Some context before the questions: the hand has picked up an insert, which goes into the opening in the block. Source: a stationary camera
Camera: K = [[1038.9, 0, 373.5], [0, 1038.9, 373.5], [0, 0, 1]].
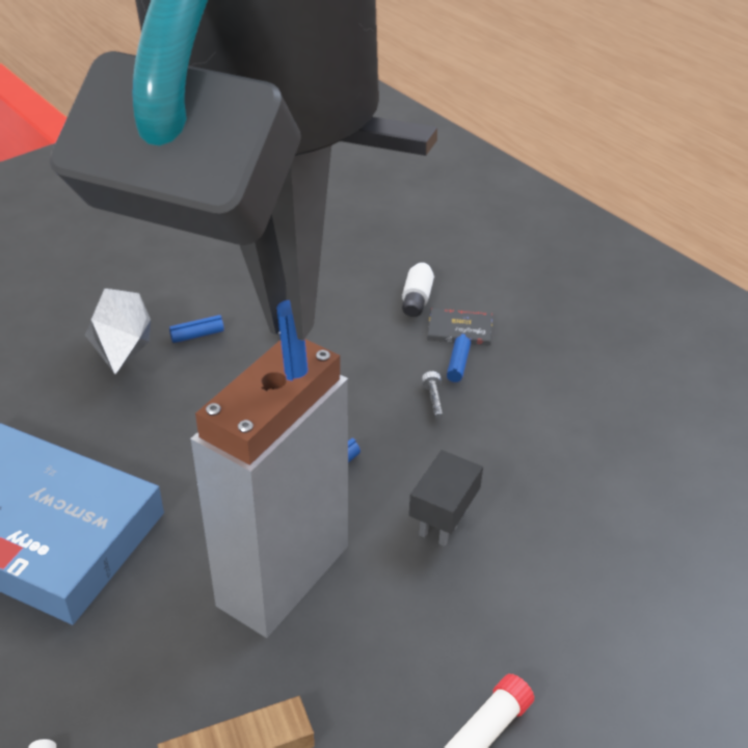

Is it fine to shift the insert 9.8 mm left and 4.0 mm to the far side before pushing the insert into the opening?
Not yet. Swing the insert's top 2.5° right, pivoting on its tip. Turn it 12.2° clockwise, as seen from its top. Then make that move, and guide it straight in.
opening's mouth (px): (273, 380)
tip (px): (296, 370)
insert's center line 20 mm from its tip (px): (292, 334)
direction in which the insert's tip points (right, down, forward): [0.03, 0.76, 0.65]
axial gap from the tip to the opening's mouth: 8.6 mm
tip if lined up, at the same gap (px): (272, 365)
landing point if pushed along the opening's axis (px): (296, 385)
